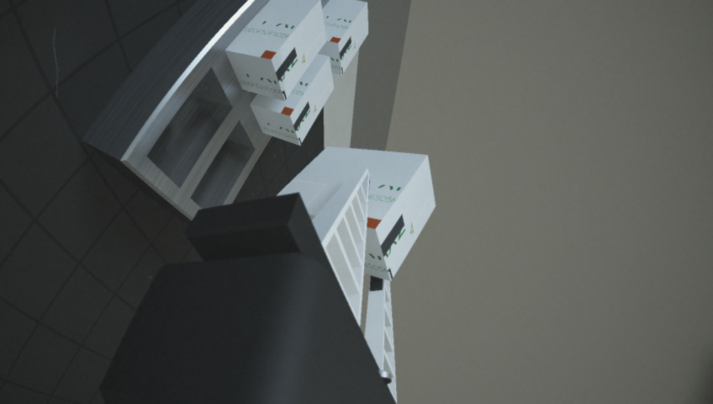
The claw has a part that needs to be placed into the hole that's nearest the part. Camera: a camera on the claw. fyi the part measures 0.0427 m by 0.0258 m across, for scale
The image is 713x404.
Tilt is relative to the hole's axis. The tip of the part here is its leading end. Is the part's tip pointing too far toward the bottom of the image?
Yes
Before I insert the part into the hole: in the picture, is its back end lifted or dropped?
Lifted
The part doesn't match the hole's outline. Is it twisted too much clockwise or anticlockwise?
clockwise
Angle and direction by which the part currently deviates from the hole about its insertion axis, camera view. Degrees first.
21° clockwise
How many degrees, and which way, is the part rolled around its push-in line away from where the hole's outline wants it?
21° clockwise.
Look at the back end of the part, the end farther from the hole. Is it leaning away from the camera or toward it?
Toward it
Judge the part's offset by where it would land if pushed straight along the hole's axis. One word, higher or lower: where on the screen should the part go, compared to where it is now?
lower
